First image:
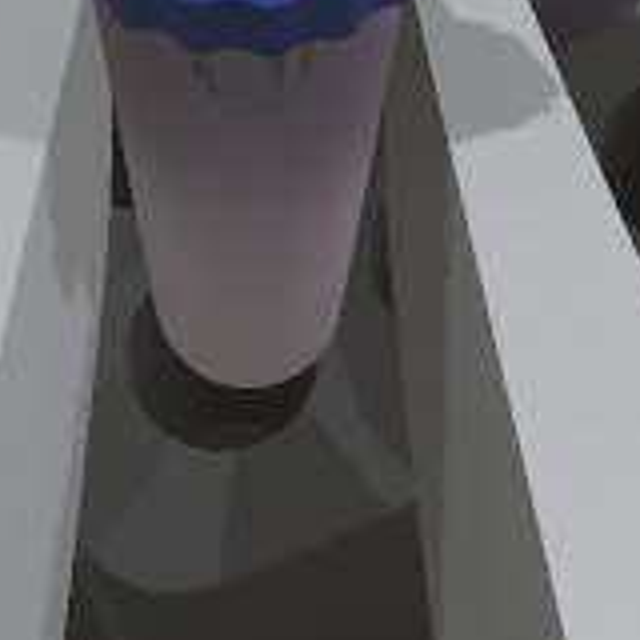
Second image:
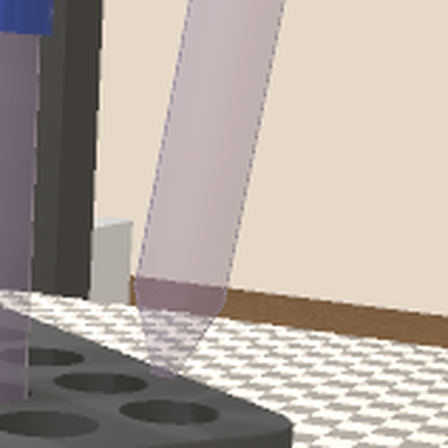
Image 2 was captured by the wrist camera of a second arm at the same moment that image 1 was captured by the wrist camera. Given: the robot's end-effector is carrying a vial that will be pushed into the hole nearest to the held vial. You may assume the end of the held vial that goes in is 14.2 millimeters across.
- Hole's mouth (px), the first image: (222, 351)
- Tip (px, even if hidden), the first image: (248, 319)
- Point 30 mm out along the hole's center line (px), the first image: (206, 220)
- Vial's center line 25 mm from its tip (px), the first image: (248, 256)
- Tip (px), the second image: (163, 375)
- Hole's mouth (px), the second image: (170, 412)
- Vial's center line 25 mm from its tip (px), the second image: (194, 218)
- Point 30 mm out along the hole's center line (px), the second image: (181, 220)
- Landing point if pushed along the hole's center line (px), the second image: (161, 408)
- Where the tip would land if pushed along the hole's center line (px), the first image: (250, 340)

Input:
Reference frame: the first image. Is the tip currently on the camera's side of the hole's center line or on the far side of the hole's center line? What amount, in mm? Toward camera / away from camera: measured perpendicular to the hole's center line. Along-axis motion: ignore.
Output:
0.6 mm to the far side

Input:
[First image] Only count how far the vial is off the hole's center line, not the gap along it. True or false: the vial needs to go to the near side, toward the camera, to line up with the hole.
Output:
True

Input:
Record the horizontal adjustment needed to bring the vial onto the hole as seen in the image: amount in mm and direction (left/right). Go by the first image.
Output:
2.4 mm left

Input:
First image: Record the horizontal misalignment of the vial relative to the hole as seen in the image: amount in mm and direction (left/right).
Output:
2.4 mm right

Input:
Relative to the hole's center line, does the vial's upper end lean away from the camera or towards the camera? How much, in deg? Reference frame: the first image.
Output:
8° towards

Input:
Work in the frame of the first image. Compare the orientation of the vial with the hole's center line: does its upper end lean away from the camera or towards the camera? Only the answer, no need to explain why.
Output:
Towards

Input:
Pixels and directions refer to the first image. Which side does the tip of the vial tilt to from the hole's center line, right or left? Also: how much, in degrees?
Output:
1° left

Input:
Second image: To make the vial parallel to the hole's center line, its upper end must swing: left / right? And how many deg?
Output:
8° left

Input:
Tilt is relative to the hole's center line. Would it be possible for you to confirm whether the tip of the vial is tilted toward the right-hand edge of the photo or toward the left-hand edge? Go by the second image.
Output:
It is tilted toward the left-hand edge.
